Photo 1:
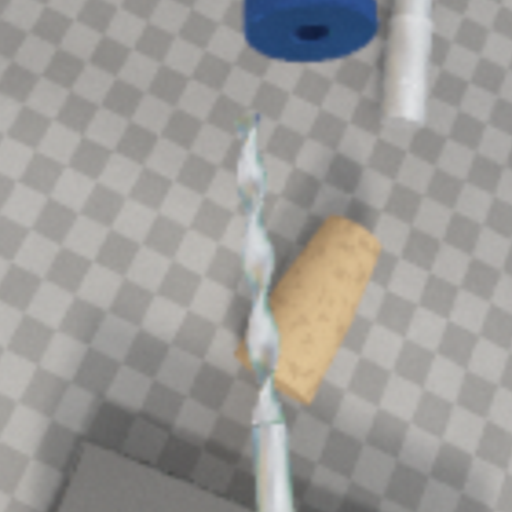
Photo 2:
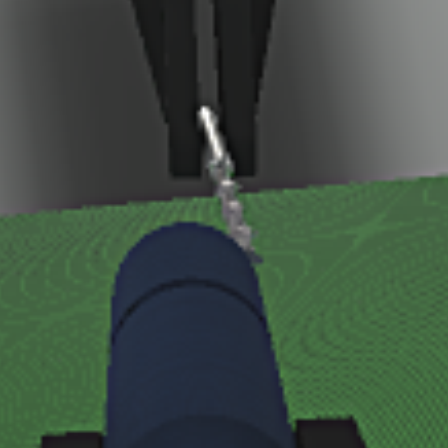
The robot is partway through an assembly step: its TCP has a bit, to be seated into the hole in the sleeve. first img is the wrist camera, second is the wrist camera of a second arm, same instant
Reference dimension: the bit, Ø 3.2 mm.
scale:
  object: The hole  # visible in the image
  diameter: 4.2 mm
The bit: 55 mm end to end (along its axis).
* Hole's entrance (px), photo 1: (311, 35)
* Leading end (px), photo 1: (248, 117)
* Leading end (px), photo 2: (249, 256)
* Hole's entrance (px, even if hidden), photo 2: (186, 296)
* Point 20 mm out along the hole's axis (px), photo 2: (180, 225)
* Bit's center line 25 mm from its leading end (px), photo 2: (225, 182)
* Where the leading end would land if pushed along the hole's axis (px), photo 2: (257, 292)
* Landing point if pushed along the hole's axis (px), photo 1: (245, 37)
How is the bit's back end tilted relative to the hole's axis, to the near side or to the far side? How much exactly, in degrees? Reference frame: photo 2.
0°
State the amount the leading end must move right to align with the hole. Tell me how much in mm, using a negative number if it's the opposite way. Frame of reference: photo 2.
-7
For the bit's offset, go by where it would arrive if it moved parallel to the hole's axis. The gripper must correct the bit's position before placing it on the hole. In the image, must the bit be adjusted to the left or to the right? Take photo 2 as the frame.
To the left
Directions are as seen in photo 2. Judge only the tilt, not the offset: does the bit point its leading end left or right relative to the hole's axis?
Right
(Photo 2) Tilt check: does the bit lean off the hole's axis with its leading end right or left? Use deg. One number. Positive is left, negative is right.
-2
